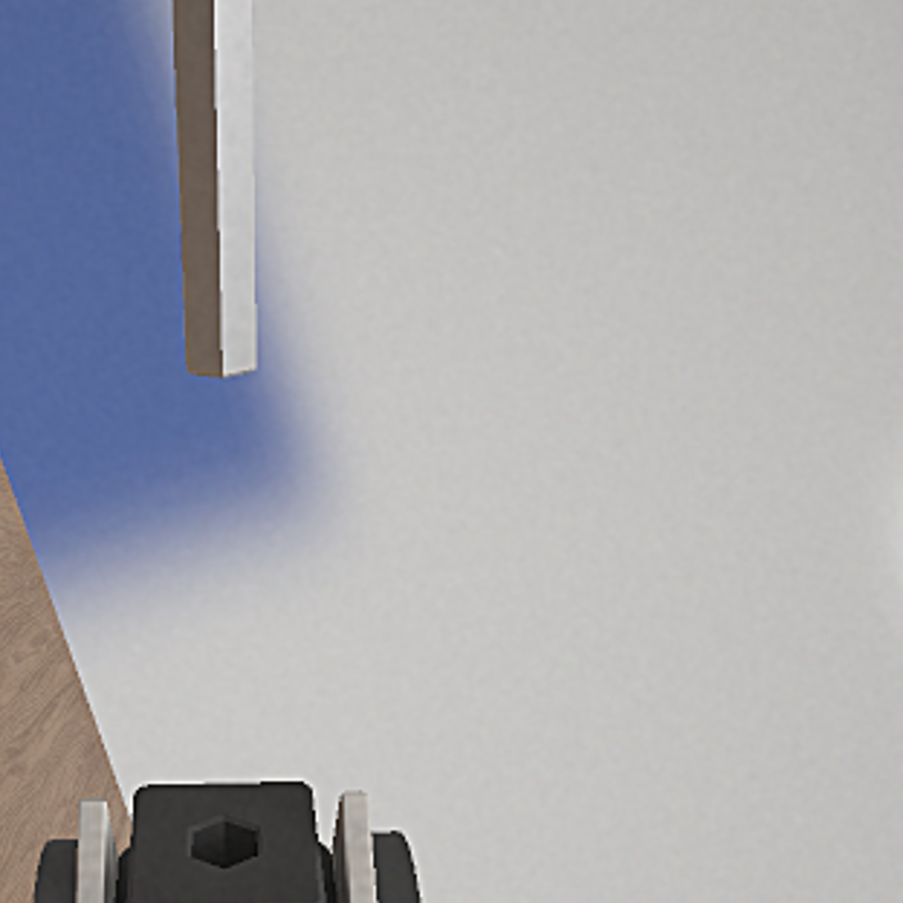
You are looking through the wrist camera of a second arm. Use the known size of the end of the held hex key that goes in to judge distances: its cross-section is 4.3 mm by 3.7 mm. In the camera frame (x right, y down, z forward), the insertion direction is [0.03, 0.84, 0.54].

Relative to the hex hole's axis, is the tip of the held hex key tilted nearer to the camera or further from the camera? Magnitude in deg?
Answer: Nearer, 4 degrees
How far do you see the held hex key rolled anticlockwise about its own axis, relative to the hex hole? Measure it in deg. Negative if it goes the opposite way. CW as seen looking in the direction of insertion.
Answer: 3
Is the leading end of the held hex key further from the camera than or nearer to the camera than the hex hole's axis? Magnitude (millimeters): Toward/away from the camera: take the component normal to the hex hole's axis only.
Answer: Further, 2 mm
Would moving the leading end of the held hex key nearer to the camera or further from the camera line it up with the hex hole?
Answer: Nearer
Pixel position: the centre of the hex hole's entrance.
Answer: (224, 840)
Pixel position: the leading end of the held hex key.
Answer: (220, 369)
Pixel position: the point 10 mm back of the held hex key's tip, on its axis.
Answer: (215, 172)
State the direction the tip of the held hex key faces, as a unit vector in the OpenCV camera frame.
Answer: [0.03, 0.88, 0.48]
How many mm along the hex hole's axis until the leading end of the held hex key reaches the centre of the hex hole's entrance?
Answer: 31 mm
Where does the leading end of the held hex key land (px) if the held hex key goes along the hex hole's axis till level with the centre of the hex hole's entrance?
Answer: (230, 820)
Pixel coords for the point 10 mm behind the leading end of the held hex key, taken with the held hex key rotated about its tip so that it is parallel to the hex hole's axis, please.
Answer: (215, 174)
